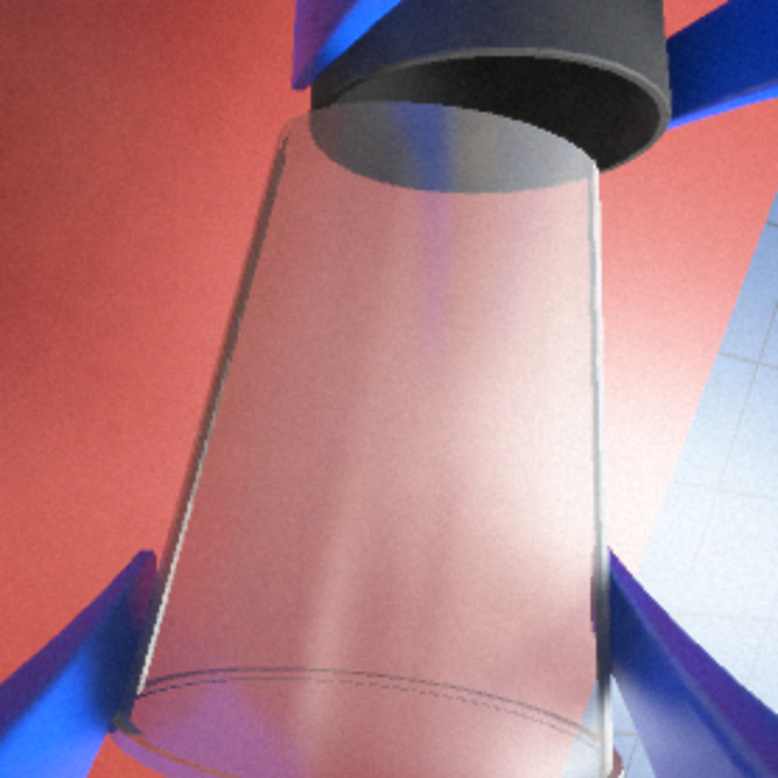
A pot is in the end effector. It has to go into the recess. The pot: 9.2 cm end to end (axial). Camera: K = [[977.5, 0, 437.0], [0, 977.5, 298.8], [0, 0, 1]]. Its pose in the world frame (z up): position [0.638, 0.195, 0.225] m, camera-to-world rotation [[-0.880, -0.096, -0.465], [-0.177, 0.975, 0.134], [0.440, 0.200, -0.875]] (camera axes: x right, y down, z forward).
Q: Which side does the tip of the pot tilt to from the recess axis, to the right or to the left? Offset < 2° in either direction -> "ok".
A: right

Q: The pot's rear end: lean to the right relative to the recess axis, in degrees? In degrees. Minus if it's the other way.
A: -8

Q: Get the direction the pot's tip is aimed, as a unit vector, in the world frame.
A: [-0.10, -0.95, -0.31]

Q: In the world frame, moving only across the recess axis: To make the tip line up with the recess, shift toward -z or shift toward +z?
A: +z

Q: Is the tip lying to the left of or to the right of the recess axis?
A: left

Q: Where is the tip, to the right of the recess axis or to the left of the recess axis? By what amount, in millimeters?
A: 8.9 mm left

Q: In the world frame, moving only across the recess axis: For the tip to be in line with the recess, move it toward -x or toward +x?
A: -x

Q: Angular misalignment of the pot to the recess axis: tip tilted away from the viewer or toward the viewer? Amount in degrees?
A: 2° toward

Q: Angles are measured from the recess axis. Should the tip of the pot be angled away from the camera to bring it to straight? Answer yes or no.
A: yes

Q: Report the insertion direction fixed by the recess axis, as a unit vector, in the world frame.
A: [0.00, -0.91, -0.40]
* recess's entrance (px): (488, 134)
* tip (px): (437, 166)
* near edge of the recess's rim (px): (492, 55)
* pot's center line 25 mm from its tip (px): (420, 308)
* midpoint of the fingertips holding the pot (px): (376, 587)
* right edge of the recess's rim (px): (657, 130)
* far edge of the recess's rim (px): (486, 191)
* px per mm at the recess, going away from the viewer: 2.3
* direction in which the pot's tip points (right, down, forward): [0.12, -0.98, 0.19]
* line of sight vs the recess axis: 67°
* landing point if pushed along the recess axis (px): (437, 136)
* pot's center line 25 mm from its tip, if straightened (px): (440, 307)
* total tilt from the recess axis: 8°
